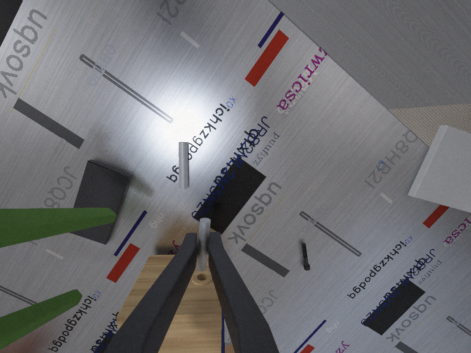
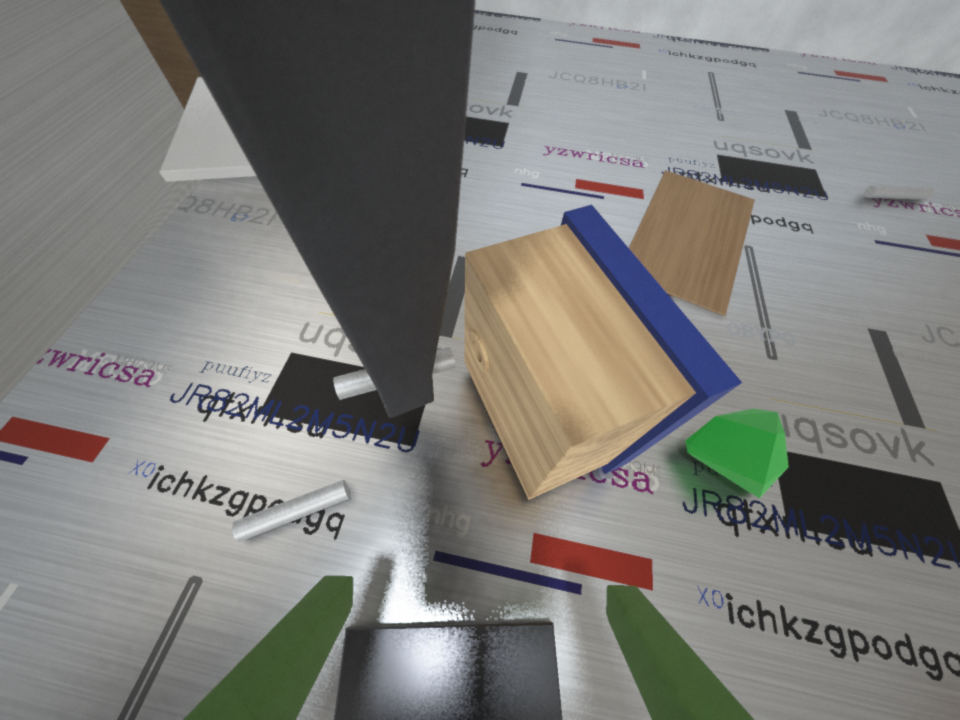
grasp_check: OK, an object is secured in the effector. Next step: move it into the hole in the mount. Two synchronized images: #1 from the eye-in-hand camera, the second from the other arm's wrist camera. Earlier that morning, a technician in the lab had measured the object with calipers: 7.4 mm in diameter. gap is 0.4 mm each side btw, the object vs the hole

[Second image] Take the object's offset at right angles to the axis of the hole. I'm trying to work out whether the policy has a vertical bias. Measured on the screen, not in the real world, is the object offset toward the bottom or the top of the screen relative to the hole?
Top
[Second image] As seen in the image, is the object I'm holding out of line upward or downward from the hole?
upward
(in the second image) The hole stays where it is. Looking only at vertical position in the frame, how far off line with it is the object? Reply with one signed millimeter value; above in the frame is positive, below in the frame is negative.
+0.8 mm
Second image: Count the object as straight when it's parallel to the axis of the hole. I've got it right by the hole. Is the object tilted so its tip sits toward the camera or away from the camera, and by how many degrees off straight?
Tip toward the camera, 2.5°
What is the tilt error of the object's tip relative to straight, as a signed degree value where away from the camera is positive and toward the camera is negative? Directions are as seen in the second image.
-2.5°
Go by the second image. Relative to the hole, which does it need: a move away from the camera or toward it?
away
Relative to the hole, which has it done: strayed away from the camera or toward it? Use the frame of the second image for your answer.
toward
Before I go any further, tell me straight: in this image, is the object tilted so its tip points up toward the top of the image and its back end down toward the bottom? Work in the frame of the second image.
No
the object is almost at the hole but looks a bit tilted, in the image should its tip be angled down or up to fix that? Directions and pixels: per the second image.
its tip should be angled up.
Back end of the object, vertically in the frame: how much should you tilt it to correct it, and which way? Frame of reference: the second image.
4.1°, down
